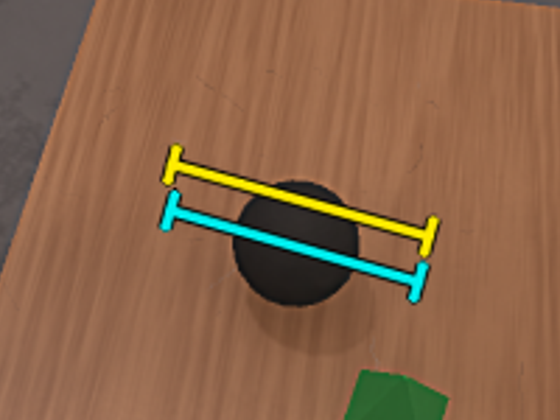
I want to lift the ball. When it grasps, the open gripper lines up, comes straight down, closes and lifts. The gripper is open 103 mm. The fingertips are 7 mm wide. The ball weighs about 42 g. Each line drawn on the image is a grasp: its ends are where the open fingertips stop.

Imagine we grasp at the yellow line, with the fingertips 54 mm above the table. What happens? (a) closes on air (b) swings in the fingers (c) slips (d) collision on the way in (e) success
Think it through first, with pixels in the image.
Open fingertips: [172, 164] and [428, 236]
Way in: clear.
Between the pads: nothing. They close 3 mm short of it.
Answer: a
